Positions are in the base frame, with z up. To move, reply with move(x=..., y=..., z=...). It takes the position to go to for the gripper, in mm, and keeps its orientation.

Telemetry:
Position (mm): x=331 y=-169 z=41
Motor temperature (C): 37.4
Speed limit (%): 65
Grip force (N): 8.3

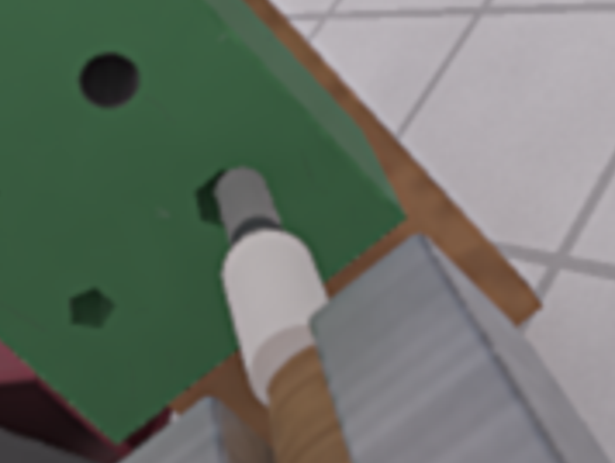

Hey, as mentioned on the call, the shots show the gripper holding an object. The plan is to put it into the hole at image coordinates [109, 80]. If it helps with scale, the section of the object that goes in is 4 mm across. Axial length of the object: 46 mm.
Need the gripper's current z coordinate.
41

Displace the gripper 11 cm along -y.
move(x=331, y=-279, z=41)
